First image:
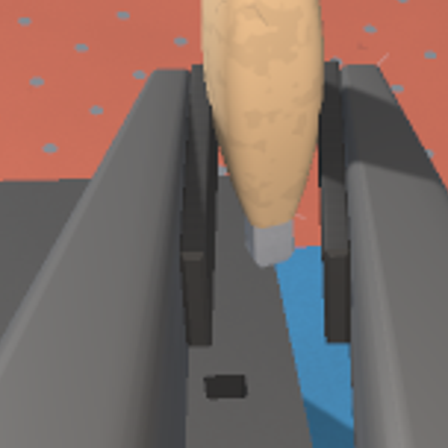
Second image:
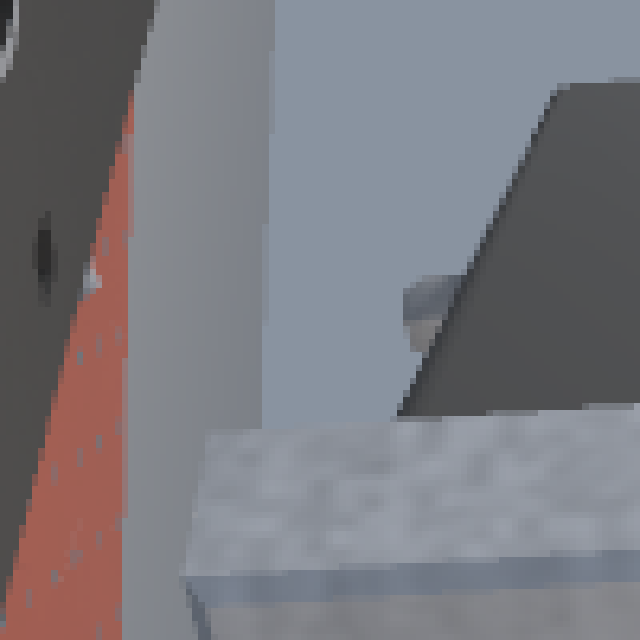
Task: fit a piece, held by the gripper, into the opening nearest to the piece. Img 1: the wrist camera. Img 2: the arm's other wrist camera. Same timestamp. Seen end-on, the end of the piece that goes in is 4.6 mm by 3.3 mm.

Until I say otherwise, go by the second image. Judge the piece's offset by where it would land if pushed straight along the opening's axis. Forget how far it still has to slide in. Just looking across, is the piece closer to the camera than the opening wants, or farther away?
farther away
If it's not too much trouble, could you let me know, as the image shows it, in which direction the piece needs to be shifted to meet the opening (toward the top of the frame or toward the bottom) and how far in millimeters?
Toward the top of the frame, 2.5 mm
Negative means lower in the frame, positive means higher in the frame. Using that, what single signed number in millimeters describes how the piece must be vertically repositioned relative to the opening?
+2.5 mm
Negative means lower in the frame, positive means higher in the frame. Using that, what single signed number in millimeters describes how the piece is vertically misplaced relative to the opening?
-2.5 mm
